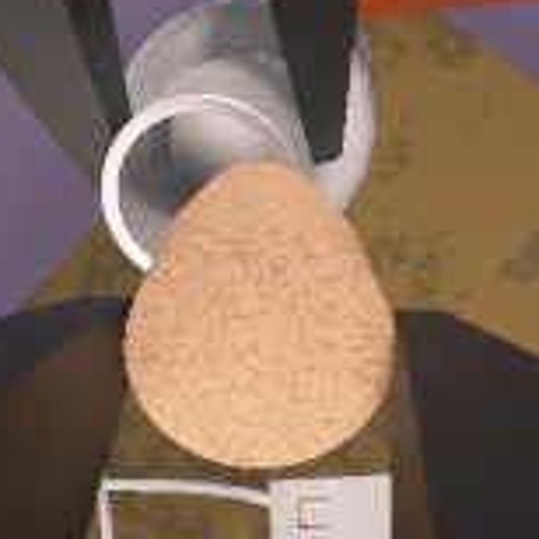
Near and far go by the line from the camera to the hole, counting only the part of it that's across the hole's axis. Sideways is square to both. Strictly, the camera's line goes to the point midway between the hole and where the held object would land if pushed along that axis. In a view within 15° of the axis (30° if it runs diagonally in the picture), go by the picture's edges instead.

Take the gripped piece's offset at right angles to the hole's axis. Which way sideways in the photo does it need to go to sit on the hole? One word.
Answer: left
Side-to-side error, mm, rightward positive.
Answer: 11 mm
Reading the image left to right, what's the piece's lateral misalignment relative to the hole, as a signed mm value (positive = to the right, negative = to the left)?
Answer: +11 mm
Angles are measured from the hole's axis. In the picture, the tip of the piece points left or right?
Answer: left
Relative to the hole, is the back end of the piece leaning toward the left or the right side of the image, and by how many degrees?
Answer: Toward the right side, 6 degrees
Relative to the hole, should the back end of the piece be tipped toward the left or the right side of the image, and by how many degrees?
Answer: Toward the left side, 6 degrees
